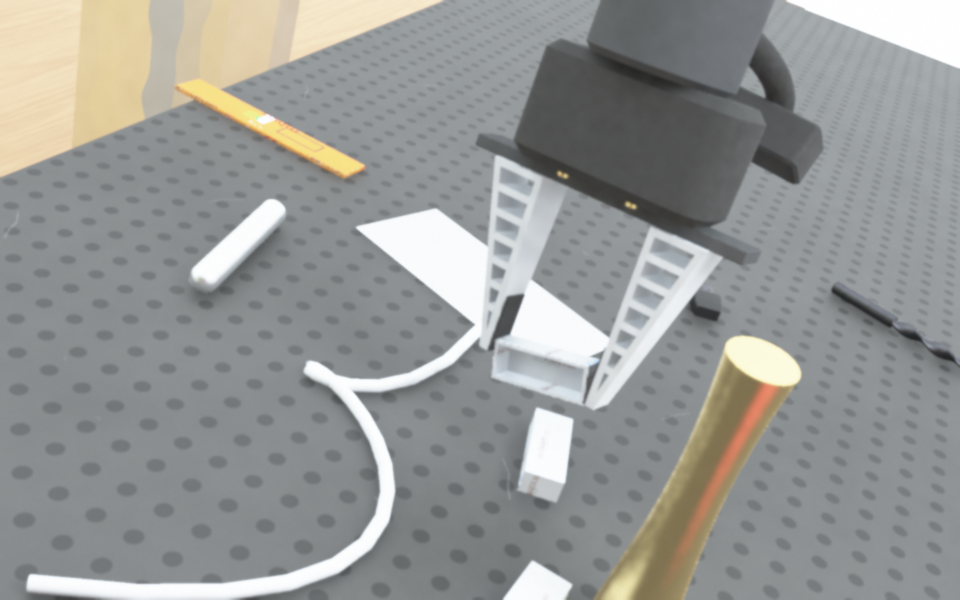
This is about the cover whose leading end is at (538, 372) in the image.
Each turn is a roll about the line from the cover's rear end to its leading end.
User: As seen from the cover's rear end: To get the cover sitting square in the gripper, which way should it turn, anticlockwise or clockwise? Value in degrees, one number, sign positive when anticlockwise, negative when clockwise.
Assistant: 13
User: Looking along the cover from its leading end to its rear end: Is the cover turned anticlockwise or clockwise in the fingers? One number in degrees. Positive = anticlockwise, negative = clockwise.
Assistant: 13
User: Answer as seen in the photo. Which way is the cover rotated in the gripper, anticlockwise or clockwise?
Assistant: Anticlockwise
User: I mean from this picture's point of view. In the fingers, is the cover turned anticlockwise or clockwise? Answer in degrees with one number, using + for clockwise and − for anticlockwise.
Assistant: -13
